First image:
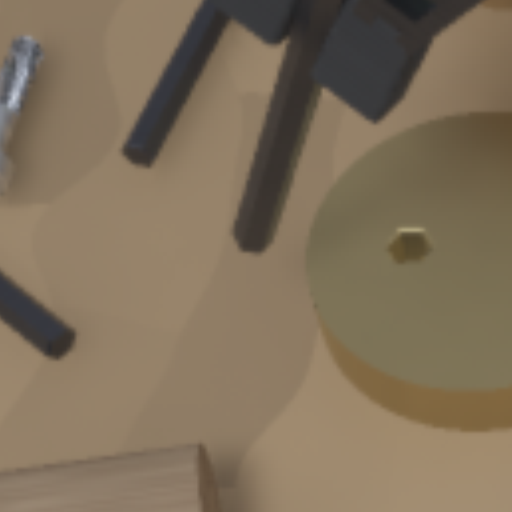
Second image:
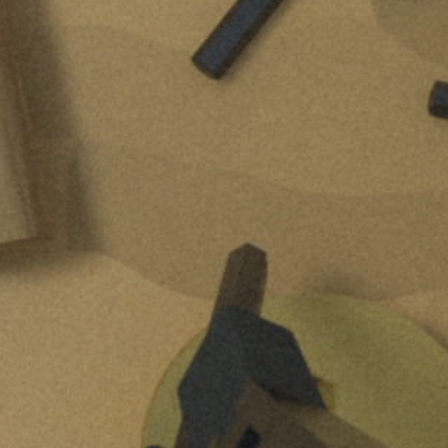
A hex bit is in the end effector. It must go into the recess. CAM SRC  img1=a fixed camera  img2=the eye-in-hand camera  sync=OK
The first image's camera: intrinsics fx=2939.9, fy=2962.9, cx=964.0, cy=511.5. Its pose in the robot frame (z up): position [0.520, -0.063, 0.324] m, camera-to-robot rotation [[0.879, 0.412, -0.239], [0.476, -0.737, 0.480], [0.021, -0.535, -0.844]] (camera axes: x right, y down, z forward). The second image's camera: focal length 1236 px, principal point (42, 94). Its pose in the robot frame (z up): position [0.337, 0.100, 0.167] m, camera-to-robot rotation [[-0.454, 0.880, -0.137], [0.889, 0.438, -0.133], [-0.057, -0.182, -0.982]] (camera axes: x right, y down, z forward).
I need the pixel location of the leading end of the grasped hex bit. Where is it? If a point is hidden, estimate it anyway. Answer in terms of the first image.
(252, 237)

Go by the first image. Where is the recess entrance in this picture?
(409, 245)

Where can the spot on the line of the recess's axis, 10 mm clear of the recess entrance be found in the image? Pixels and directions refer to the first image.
(399, 201)

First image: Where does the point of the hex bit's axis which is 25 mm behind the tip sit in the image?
(277, 155)

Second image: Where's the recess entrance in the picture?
(315, 398)

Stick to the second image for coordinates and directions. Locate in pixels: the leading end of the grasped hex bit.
(248, 262)

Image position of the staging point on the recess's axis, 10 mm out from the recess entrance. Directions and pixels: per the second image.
(327, 402)

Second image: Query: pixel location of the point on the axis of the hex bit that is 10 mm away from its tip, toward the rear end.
(243, 284)

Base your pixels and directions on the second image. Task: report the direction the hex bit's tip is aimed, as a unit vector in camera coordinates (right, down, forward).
[0.23, -0.15, 0.96]

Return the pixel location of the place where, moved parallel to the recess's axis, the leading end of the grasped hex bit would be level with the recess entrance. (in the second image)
(238, 267)

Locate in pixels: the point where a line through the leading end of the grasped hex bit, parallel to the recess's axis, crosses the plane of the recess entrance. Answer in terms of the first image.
(270, 299)

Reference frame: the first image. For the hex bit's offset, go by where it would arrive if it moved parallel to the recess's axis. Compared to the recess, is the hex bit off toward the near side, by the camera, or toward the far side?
Toward the near side, 3.7 mm.

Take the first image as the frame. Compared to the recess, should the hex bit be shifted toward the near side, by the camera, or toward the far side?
Toward the far side, 3.7 mm.

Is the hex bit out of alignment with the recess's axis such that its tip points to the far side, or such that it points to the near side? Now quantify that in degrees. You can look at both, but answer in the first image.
16.2° to the far side

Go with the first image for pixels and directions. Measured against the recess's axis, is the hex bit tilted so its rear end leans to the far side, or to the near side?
near side

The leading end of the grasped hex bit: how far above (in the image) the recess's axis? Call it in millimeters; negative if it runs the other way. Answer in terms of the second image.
18.4

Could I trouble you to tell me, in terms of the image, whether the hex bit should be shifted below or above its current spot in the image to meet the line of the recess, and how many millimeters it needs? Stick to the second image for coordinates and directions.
Below, 18.4 mm

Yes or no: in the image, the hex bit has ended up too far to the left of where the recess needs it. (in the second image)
Yes

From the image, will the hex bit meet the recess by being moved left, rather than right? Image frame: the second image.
No
